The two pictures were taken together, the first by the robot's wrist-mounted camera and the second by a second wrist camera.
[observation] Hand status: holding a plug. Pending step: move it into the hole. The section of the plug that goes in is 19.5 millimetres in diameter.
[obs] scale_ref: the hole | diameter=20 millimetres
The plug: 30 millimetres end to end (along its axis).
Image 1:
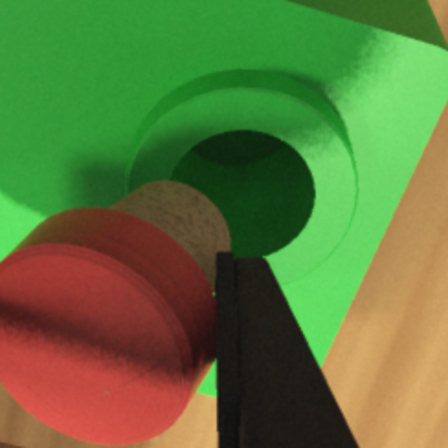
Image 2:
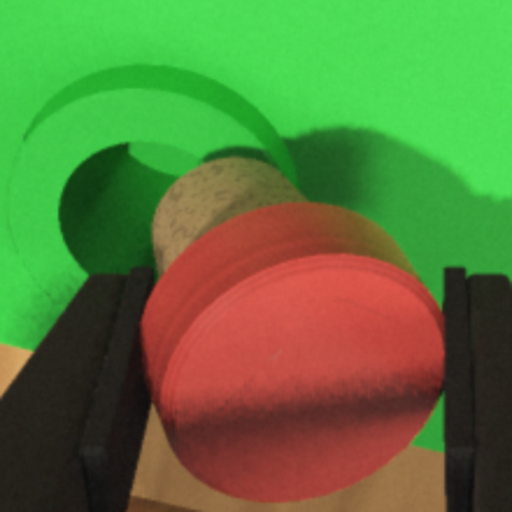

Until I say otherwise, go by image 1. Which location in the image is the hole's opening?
(241, 197)

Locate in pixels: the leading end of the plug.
(173, 235)

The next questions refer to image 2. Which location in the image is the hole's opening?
(150, 224)

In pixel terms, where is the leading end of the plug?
(227, 225)

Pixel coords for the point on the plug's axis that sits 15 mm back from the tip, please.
(267, 303)

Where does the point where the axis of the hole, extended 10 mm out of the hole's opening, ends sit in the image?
(137, 273)

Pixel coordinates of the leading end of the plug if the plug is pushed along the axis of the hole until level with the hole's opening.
(231, 201)

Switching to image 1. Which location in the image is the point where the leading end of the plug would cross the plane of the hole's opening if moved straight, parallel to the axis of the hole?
(174, 216)

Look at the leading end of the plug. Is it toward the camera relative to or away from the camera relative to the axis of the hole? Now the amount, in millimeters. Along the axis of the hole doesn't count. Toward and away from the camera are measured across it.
3 mm away

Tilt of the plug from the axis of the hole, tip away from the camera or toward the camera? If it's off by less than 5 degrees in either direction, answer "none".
none

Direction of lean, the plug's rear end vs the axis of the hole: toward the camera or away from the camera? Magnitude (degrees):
2 degrees toward
